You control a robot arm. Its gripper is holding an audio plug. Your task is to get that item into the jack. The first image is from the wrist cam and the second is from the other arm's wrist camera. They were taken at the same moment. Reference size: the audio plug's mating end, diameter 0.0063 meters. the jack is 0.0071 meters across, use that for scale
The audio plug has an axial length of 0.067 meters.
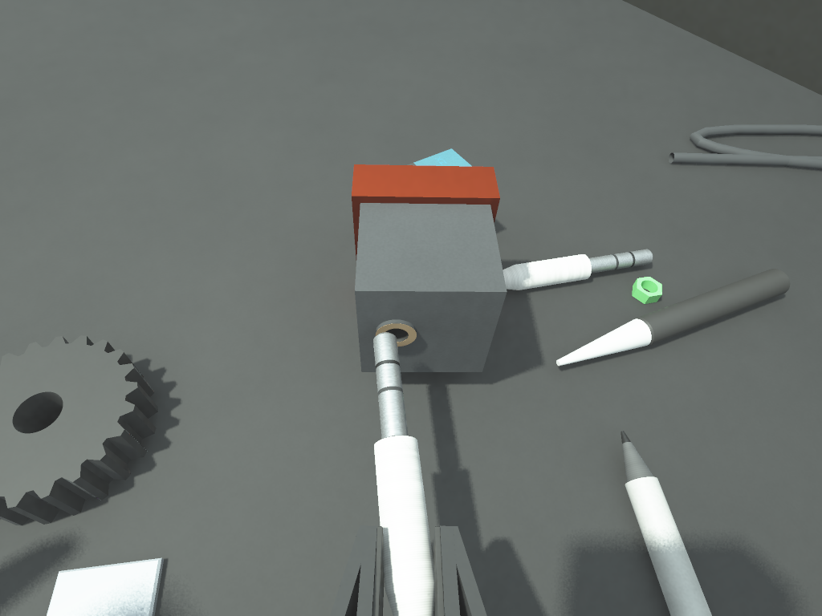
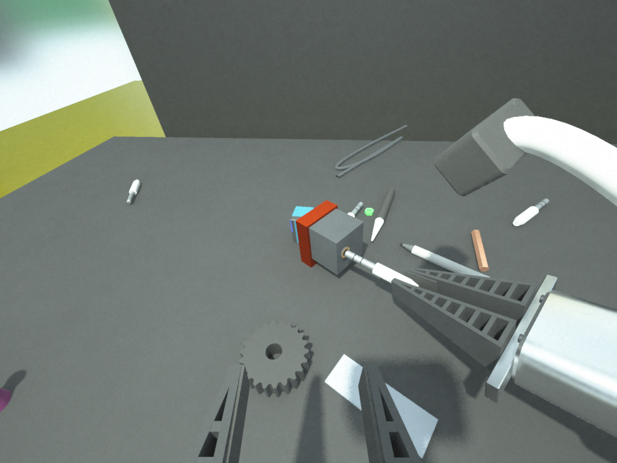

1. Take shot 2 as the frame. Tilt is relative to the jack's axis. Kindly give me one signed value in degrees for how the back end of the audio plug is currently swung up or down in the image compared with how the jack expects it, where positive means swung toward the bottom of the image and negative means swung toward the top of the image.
-3°
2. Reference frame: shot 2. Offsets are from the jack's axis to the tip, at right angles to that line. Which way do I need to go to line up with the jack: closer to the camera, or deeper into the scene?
Deeper into the scene.
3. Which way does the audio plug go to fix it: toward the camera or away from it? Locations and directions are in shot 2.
Away from the camera, 5 mm.
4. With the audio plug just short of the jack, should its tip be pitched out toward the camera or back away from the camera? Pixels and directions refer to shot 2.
Back away from the camera
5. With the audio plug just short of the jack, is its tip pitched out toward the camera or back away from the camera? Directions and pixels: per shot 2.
Out toward the camera
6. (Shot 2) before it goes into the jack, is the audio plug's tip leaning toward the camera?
yes
